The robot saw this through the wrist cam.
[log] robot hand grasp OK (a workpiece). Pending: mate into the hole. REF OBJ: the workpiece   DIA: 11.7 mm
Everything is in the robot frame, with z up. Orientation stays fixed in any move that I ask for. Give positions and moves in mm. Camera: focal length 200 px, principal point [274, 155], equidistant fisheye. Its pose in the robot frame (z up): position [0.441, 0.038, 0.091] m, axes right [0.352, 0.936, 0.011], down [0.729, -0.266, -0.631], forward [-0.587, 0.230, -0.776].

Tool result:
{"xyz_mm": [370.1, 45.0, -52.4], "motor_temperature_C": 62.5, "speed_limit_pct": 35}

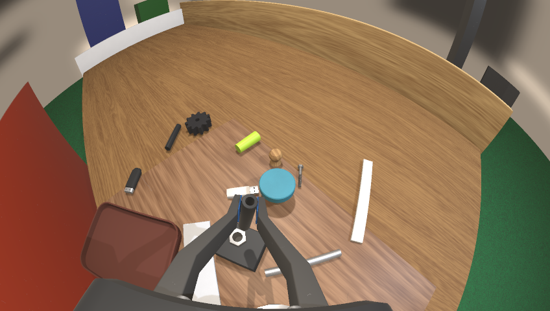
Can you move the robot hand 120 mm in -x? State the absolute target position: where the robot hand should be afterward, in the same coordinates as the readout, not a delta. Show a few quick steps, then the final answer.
Now at [370.1, 45.0, -52.4]
Move by [-120.0, 0.0, 0.0]
x: 370.1 - 120.0 = 250.1
y: 45.0 + 0.0 = 45.0
z: -52.4 + 0.0 = -52.4
So: [250.1, 45.0, -52.4]
